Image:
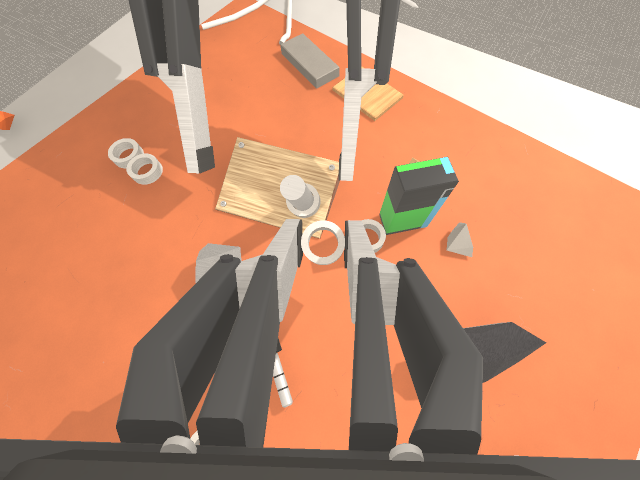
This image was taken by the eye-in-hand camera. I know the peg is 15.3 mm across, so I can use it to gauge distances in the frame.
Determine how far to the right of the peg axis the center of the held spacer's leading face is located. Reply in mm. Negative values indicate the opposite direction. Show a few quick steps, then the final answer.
Leading end at (323, 244), peg at (292, 187)
Gap along the axis ≈ 5.3 mm
Pushed straight on, it lands at (324, 244)
Its miss has a component of 32.3 px to the right
Scale that way ≈ 1.7 px/mm
Offset = 32.3 / 1.7 = 19.0 mm
Answer: +19.0
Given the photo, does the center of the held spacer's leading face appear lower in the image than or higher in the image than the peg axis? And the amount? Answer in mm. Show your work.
Leading end at (323, 244), peg at (292, 187)
Gap along the axis ≈ 5.3 mm
Pushed straight on, it lands at (324, 244)
Its miss has a component of 57.8 px toward the bottom of the picture
Scale that way ≈ 1.7 px/mm
Offset = 57.8 / 1.7 = 34.0 mm
Answer: Lower, 34.0 mm
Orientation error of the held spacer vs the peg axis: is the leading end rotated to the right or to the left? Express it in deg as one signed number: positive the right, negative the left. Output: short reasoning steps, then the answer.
Leading end at (323, 244)
10 mm back along its center line: (322, 241)
If it were straight, that would be at (321, 242)
The difference has a component of 1.6 px to the right
At about 1.89 px/mm, that's 1.6 / 1.89 = 0.8 mm
Its tail end leans asin(0.8 / 10) = 5° that way, so its leading end points to the left
Answer: -5
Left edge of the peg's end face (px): (279, 187)
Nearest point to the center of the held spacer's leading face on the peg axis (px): (290, 185)
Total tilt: 6 degrees
